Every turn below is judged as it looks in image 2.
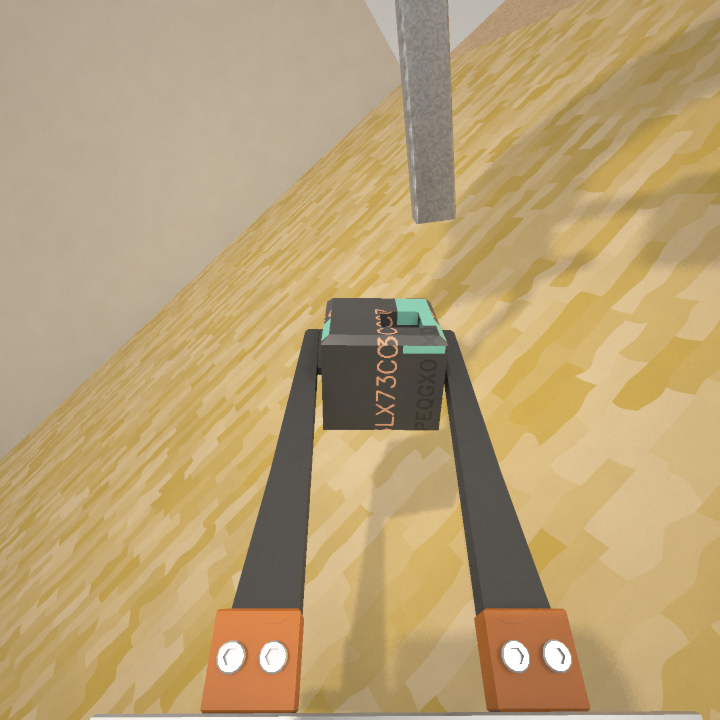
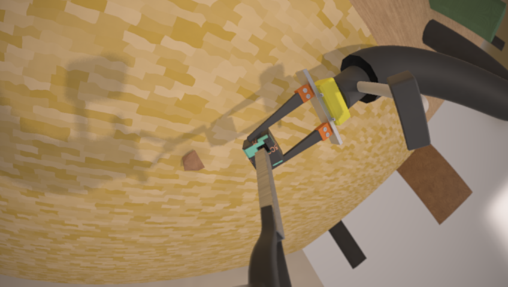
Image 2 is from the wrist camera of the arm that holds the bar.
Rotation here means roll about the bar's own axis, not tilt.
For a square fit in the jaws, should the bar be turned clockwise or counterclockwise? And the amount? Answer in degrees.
clockwise, 13.9°
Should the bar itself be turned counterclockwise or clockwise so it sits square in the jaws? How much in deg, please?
clockwise, 13.9°
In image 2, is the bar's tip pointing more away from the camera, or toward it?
away
